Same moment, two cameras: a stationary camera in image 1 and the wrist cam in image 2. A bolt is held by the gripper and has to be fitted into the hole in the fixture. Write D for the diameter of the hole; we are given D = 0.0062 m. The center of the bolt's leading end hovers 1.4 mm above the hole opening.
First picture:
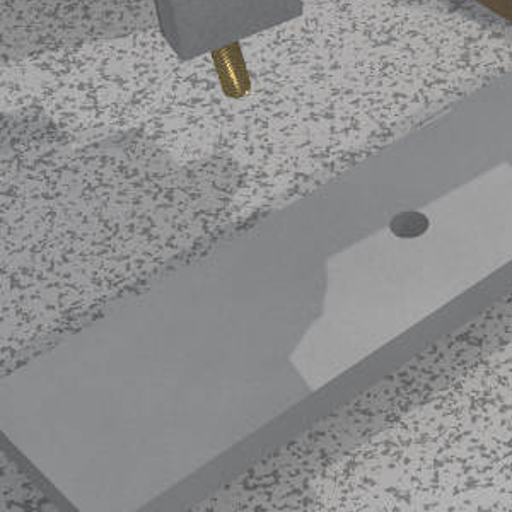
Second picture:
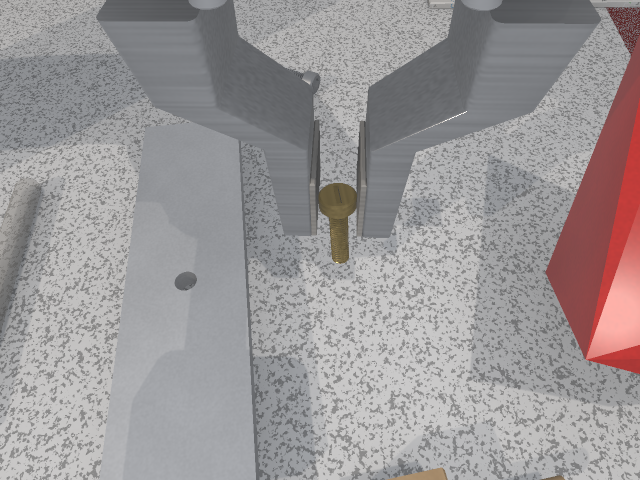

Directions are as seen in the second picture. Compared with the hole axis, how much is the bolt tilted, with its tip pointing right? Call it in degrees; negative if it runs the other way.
1
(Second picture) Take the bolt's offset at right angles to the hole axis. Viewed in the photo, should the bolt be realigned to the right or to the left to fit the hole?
Left
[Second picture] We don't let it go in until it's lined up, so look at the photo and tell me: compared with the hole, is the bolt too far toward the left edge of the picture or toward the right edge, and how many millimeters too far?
Toward the right edge, 43.5 mm
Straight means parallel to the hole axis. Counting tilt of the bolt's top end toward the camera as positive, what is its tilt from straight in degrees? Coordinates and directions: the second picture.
-6°
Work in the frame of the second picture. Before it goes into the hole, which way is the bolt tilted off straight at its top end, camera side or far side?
Far side
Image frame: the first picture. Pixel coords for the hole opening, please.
(409, 224)
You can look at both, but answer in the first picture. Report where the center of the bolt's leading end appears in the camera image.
(237, 88)
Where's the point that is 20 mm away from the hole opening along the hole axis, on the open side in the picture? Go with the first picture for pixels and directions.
(398, 128)
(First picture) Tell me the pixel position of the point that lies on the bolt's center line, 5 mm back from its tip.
(230, 67)
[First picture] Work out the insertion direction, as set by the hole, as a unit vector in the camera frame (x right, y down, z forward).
[0.00, 0.69, 0.73]
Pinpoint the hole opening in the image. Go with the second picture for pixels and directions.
(185, 280)
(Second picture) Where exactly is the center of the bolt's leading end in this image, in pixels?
(340, 257)
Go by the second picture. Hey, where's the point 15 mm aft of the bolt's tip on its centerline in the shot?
(338, 220)
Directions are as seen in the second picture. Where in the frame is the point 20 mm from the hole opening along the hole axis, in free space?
(165, 238)
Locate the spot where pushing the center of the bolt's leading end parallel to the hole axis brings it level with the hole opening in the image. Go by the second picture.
(340, 260)
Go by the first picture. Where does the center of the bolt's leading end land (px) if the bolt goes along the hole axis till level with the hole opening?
(238, 94)
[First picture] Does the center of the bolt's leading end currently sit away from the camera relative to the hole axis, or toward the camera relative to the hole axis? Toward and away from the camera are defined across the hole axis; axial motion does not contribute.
Away
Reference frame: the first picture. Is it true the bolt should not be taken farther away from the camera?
Yes
